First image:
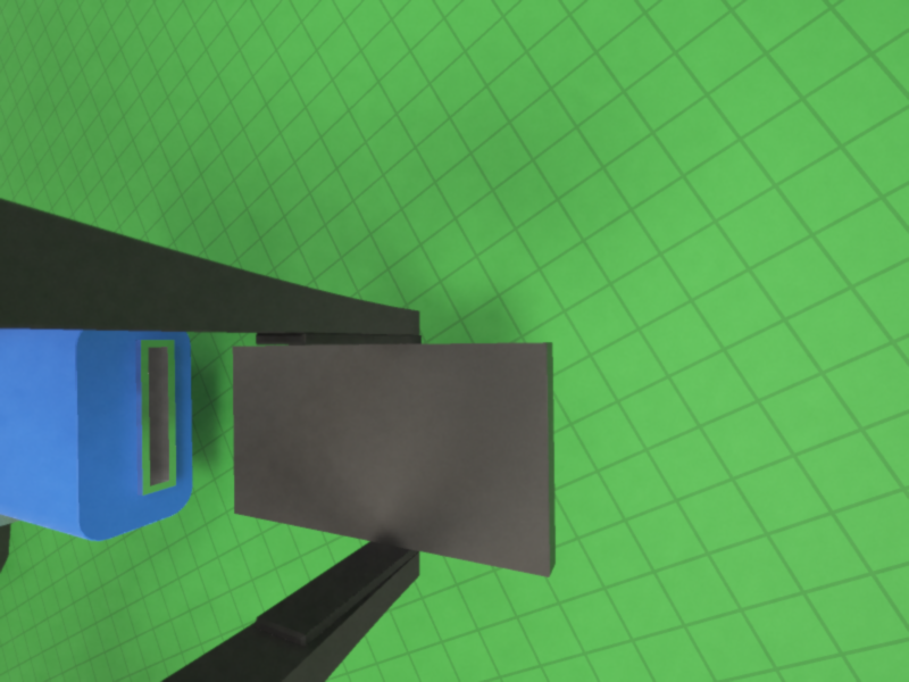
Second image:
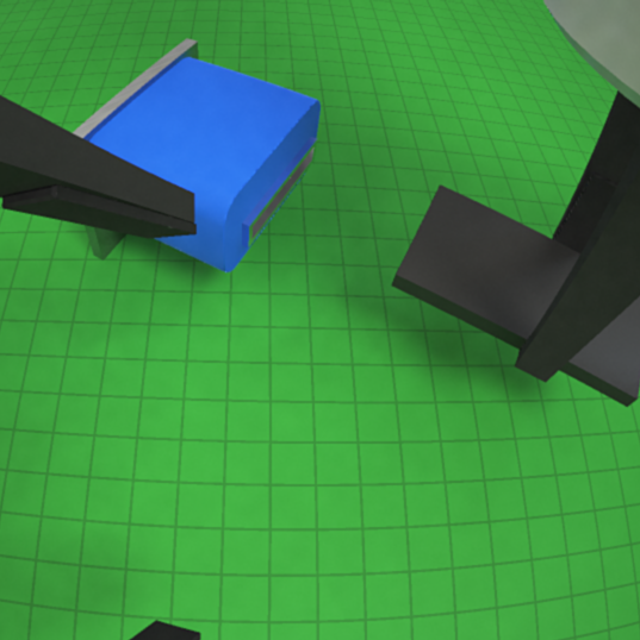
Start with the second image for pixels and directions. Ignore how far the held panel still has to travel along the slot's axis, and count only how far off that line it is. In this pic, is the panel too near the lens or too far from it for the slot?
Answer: Too near

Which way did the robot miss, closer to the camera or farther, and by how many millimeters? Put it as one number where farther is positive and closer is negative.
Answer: -5 mm

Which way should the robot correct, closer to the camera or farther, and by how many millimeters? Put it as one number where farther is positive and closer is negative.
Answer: +5 mm

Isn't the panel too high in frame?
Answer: Yes
